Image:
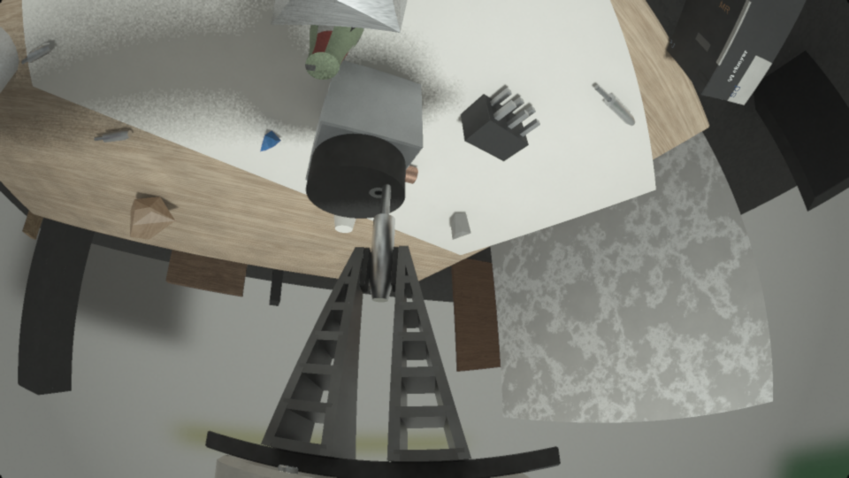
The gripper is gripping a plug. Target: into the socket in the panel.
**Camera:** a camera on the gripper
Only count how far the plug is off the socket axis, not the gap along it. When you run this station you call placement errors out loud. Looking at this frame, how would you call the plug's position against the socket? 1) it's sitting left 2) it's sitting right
2

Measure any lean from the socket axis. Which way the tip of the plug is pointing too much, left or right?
It points too much to the right.

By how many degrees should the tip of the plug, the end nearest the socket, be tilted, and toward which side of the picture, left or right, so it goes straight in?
2° to the left

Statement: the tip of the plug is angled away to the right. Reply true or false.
true

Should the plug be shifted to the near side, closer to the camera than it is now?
No

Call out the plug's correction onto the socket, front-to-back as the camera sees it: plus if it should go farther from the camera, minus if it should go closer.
+9.3 mm

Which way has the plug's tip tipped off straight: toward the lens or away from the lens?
Away from the lens, by 4°.

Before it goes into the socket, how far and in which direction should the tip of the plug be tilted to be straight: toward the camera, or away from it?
4° toward the camera
